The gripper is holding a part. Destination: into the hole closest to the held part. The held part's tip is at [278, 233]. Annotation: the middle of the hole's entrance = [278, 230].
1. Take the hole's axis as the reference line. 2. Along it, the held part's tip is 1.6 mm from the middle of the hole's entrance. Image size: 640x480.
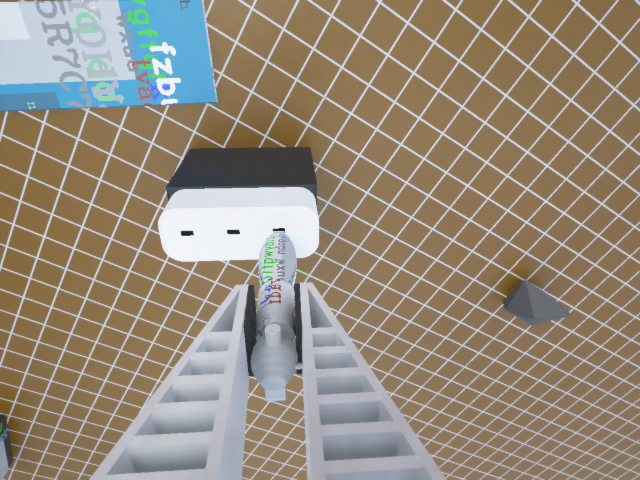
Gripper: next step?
It's lined up and straight, so guide it straight in.
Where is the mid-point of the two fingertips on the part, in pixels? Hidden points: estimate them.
[275, 308]
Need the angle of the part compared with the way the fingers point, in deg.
0 deg
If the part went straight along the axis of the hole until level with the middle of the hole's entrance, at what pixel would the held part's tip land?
[278, 230]
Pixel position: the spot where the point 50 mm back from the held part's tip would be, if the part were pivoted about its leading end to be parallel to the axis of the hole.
[276, 329]
